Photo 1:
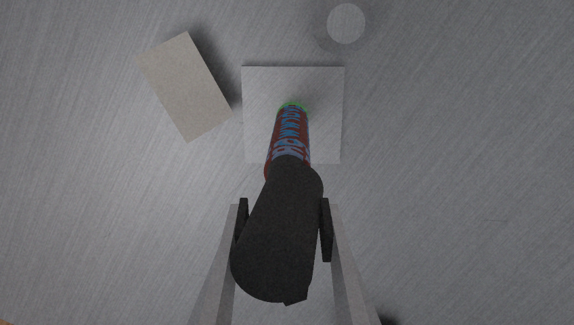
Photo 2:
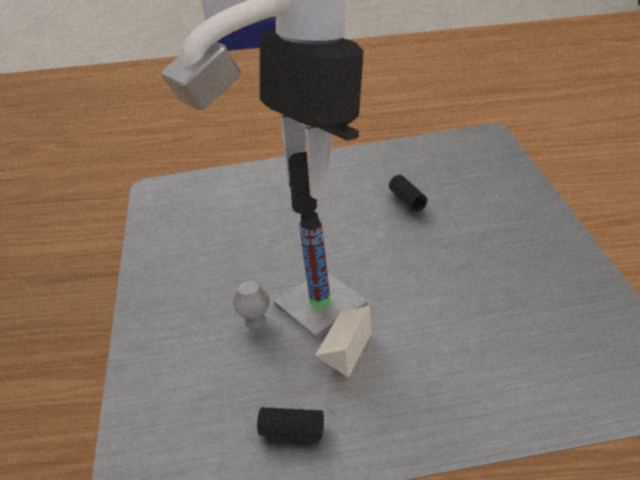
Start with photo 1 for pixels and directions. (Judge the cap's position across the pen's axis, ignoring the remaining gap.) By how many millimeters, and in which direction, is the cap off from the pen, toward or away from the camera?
1.4 mm toward the camera
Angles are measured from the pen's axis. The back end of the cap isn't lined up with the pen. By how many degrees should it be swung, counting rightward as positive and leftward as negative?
+6°
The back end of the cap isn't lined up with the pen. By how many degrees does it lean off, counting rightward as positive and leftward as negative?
-6°
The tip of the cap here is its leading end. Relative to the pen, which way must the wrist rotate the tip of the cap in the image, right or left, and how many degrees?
Left, 6 degrees
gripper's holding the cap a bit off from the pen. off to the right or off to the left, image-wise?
to the right
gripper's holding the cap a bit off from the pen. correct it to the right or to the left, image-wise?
to the left
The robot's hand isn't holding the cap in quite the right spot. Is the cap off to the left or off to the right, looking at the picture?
It's off to the right.
